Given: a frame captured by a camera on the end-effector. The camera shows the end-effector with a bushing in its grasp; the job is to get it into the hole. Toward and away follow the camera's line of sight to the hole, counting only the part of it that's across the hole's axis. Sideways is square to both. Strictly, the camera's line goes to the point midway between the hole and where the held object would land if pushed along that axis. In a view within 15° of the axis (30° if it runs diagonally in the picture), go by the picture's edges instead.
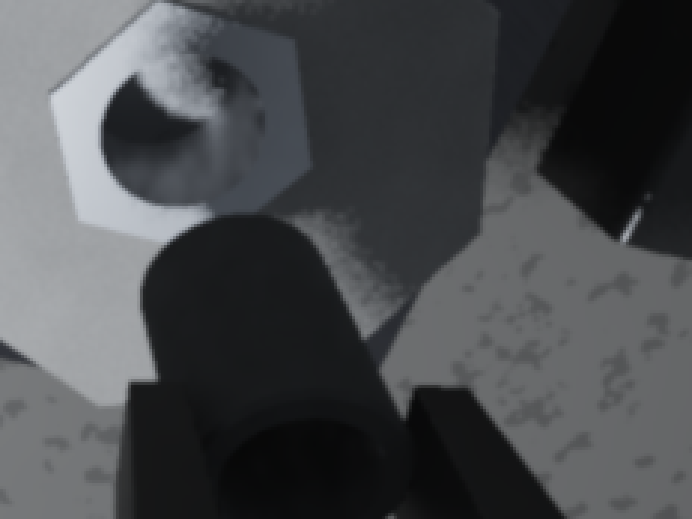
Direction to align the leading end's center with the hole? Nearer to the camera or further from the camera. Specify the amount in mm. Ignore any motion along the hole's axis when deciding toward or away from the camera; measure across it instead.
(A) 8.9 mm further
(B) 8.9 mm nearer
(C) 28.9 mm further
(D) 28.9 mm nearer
B
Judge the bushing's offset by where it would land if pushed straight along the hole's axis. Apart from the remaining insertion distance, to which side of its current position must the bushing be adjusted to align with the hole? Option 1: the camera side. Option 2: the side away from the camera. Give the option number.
1
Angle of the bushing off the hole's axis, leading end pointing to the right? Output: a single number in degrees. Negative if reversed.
3
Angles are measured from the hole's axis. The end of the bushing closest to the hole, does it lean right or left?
It leans right.
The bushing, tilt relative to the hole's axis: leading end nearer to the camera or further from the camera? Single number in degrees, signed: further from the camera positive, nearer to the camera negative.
-5
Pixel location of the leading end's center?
(233, 292)
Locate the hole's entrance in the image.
(182, 133)
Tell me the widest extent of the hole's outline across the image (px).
169 px
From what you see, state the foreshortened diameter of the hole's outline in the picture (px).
150 px
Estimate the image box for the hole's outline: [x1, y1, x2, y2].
[99, 54, 265, 207]
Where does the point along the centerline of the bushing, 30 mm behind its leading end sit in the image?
(301, 481)
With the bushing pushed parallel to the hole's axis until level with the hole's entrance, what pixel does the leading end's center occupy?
(189, 195)
